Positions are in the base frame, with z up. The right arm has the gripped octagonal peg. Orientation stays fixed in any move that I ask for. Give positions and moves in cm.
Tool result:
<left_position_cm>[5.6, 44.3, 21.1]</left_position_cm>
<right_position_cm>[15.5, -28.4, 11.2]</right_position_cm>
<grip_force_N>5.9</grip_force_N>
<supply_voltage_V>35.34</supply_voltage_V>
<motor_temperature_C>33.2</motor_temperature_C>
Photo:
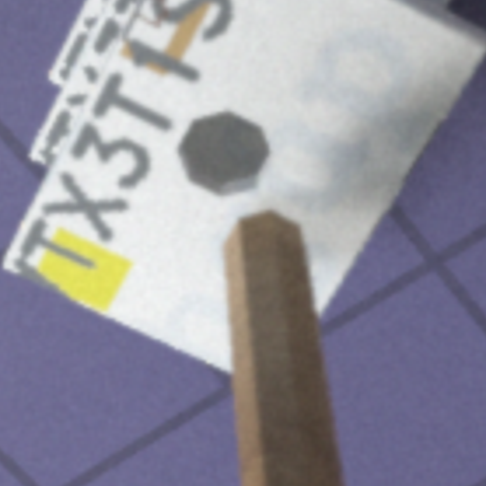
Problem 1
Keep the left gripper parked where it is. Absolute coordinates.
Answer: [5.6, 44.3, 21.1]
